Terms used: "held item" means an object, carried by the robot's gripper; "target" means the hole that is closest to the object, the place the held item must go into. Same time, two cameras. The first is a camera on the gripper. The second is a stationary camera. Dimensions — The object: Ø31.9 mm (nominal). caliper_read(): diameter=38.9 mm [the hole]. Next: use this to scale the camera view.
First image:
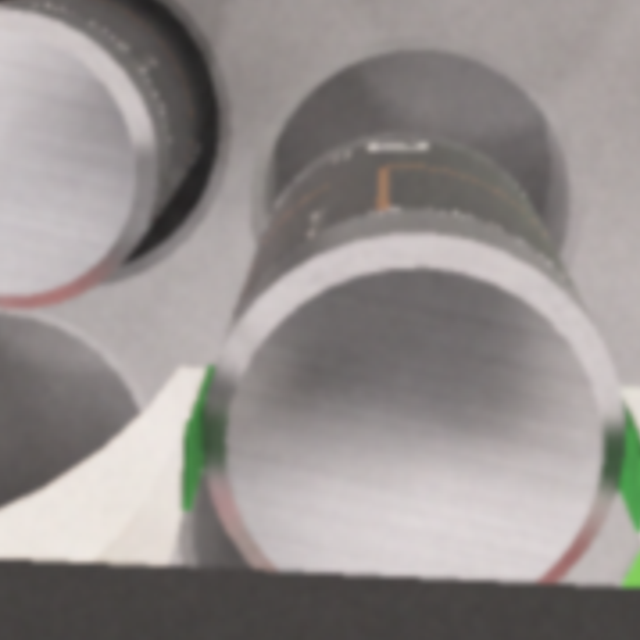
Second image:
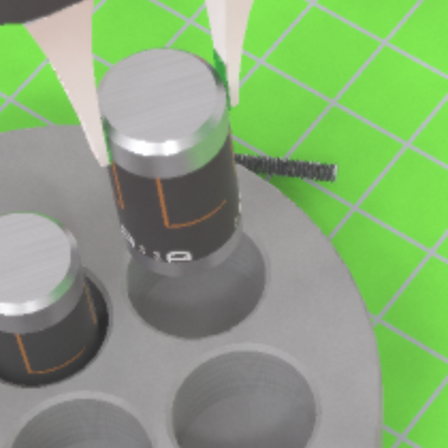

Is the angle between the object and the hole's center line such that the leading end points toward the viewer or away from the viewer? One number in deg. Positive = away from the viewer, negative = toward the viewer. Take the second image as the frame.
0
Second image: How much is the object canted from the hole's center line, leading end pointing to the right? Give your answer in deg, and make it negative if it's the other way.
0
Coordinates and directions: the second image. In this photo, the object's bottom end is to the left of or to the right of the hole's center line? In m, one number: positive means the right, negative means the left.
-0.0012
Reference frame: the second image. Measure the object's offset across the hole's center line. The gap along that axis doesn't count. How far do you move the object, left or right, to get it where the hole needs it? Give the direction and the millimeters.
1.2 mm right
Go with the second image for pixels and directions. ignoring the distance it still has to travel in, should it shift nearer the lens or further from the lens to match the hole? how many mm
further from the lens, 2.9 mm
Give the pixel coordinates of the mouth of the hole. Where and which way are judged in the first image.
x=417, y=207
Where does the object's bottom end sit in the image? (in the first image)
x=402, y=275
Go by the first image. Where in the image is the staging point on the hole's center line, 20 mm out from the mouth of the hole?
x=421, y=240
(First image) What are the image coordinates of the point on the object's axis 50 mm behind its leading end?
x=411, y=414
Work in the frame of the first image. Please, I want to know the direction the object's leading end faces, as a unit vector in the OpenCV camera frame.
[0.01, -0.27, 0.96]
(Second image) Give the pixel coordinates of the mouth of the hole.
x=195, y=274
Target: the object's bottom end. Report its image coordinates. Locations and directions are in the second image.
x=183, y=229
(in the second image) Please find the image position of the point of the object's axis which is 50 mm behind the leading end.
x=163, y=117
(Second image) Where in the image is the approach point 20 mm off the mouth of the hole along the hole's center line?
x=188, y=235
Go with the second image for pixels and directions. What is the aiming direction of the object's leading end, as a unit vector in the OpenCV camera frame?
[0.02, 0.47, 0.88]
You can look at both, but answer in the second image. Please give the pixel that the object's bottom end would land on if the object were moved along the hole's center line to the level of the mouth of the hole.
x=192, y=283
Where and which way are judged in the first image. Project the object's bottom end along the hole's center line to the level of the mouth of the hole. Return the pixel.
x=399, y=225
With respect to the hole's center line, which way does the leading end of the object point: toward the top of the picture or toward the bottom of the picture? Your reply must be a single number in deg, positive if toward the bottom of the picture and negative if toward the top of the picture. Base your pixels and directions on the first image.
0
